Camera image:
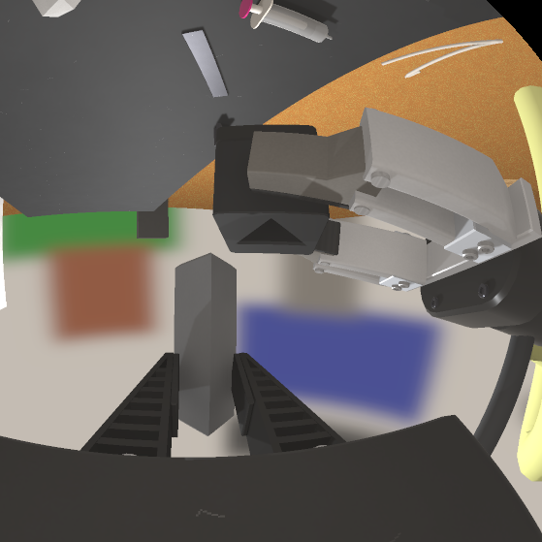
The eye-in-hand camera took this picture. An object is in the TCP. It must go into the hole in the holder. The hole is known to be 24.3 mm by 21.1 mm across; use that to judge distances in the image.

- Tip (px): [207, 261]
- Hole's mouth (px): [271, 237]
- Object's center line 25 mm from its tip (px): [207, 331]
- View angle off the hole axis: 69°
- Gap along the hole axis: 9.5 mm
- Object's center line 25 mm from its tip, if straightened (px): [203, 331]
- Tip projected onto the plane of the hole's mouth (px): [209, 236]
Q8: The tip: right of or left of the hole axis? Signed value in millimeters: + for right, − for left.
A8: -22.4
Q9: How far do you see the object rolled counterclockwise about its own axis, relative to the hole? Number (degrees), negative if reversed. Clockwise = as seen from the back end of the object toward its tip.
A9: -18
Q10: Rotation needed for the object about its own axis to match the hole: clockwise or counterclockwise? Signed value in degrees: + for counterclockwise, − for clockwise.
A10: +18
